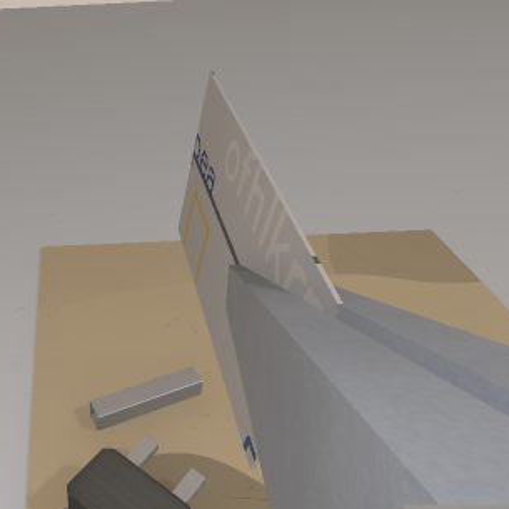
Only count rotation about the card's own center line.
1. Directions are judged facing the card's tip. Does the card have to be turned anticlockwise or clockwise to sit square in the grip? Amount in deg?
3° clockwise
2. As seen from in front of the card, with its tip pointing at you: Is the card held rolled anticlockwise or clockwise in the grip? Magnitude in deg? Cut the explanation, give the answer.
3° anticlockwise
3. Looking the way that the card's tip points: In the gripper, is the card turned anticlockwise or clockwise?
clockwise
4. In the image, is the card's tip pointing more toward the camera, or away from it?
away
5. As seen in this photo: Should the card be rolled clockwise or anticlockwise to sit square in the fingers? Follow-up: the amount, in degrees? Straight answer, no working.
3° anticlockwise
